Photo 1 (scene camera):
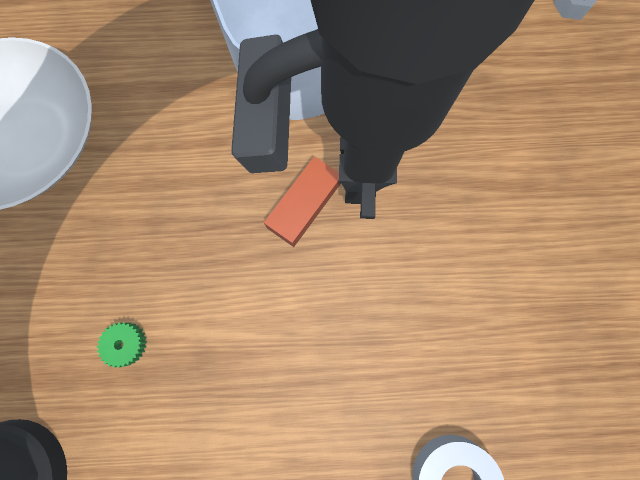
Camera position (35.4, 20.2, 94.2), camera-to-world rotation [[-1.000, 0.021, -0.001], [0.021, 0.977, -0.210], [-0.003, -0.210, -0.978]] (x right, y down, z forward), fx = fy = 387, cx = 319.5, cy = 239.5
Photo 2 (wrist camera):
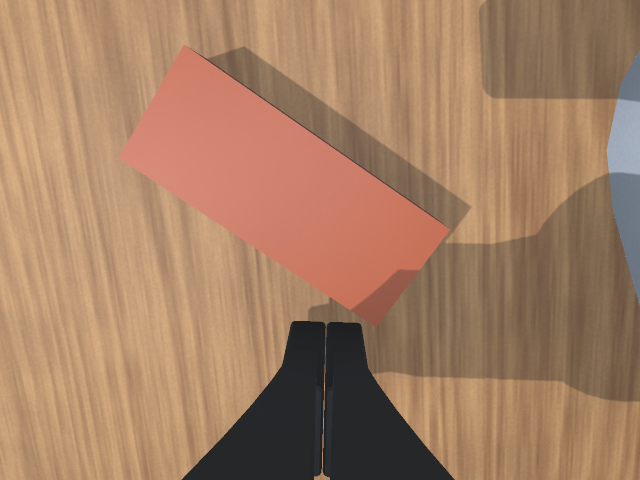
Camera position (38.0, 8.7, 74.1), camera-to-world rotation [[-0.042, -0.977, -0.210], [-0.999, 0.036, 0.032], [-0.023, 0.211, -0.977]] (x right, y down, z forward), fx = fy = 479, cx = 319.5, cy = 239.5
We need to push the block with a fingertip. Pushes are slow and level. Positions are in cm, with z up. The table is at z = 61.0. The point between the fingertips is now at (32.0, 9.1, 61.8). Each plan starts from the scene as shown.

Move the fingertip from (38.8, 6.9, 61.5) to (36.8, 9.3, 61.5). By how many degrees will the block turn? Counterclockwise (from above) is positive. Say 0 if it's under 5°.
-21

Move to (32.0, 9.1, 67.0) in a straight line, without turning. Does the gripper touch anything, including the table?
No.

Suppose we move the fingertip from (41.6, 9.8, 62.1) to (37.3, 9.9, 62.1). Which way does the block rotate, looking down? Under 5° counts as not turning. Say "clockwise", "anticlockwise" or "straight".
anticlockwise

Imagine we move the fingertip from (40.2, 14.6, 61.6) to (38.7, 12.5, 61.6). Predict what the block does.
It slides along with almost no turn.
